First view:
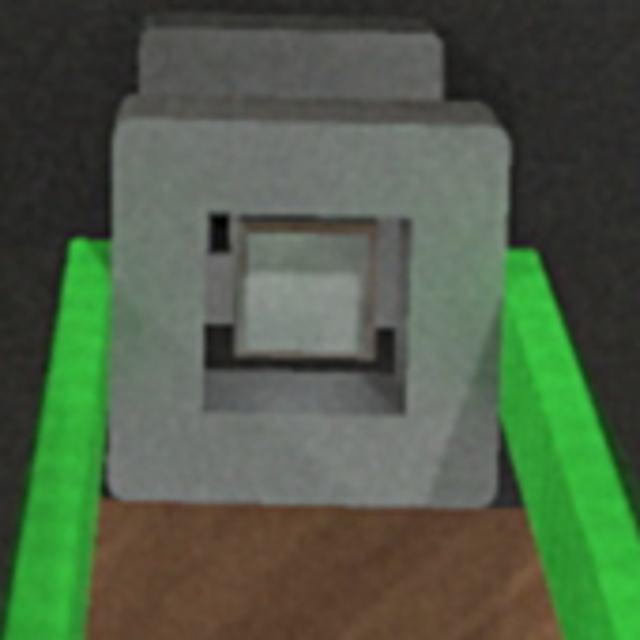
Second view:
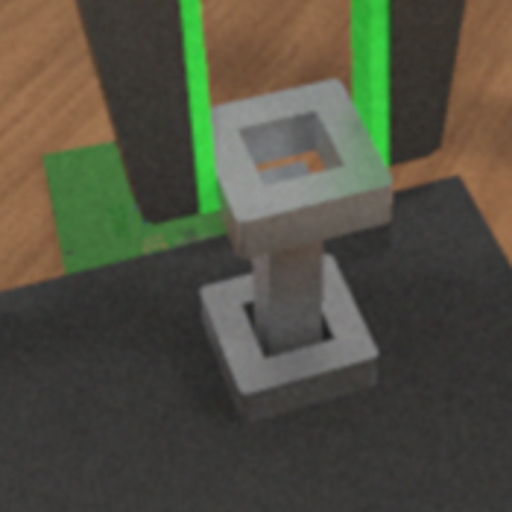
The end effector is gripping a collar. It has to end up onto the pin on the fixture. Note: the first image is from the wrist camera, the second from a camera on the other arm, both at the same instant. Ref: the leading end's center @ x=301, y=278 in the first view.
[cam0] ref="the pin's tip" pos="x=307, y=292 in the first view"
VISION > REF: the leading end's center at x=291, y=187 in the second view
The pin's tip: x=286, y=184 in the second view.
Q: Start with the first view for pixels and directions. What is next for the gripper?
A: It's lined up and straight, so push it straight on.

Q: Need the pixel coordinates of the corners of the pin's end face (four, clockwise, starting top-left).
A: x=248, y=232, x=369, y=235, x=365, y=352, x=245, y=349

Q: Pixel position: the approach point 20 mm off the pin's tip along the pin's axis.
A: x=329, y=423

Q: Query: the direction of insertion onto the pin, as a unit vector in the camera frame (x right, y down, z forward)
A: [0.00, -0.12, 0.99]

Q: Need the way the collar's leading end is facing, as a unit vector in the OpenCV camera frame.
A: [0.00, -0.12, 0.99]

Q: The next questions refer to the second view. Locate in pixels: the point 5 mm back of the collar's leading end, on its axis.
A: x=290, y=157

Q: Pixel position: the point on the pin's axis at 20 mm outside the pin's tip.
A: x=284, y=57

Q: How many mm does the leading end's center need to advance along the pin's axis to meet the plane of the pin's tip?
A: 0 mm

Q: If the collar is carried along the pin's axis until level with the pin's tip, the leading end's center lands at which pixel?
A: x=291, y=188

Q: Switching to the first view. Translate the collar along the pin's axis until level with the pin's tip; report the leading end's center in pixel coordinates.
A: x=301, y=277

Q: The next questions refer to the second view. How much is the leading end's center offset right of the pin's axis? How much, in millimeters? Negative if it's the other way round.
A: 1

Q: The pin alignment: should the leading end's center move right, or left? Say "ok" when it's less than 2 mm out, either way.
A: ok
